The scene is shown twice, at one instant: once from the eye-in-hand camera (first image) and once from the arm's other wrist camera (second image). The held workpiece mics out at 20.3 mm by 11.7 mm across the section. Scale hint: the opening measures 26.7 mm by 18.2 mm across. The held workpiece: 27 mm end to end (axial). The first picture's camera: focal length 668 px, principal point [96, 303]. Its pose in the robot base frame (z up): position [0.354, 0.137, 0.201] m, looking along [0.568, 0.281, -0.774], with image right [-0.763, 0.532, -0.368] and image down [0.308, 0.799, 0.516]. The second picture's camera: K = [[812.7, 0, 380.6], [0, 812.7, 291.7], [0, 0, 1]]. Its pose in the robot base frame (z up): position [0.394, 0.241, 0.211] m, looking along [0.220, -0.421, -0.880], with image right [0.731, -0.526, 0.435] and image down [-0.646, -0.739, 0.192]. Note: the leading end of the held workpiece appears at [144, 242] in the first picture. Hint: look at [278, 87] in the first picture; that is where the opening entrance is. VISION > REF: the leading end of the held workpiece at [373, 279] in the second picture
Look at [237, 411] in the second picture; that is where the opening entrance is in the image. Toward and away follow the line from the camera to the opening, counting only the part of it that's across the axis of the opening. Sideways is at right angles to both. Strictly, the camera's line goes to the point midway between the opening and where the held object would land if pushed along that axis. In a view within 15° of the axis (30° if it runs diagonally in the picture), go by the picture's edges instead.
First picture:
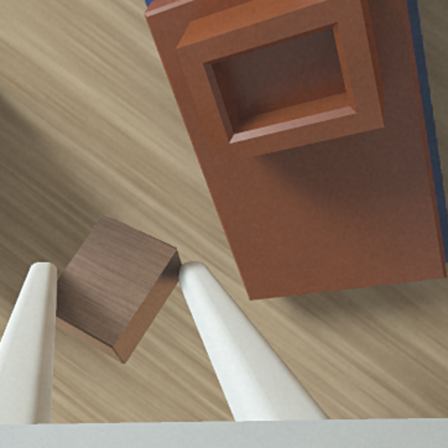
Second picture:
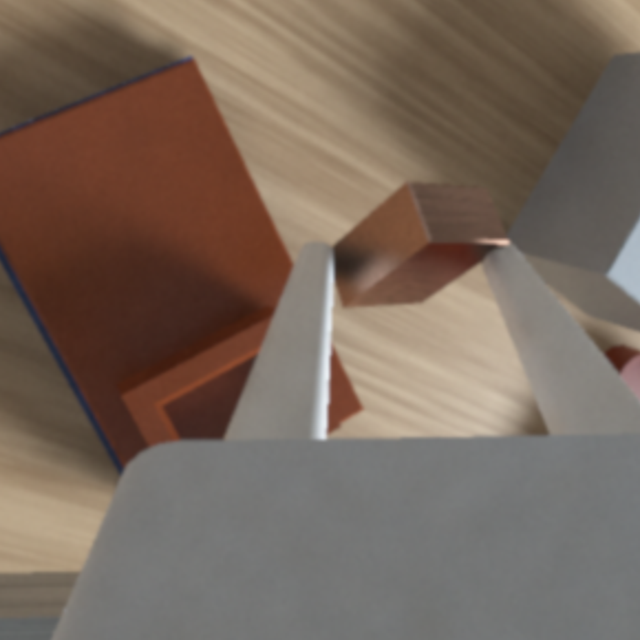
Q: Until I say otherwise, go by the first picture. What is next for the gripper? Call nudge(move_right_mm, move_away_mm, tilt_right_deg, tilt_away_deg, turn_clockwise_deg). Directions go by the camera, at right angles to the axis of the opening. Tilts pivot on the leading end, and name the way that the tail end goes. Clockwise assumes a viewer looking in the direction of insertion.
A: nudge(17.0, -32.5, 13, -31, -21)
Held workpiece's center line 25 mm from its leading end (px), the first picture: [86, 329]
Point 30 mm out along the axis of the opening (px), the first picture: [261, 155]
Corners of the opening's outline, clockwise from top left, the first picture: [210, 66], [332, 30], [349, 109], [233, 137]
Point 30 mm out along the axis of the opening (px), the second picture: [270, 439]
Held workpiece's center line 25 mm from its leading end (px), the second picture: [454, 217]
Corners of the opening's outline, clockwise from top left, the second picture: [162, 406], [272, 347], [307, 416], [201, 478]
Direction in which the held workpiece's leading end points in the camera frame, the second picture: [-0.58, 0.43, 0.69]
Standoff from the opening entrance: 27.2 mm
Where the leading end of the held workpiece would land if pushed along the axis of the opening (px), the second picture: [330, 277]
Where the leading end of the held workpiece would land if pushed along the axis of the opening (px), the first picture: [171, 180]
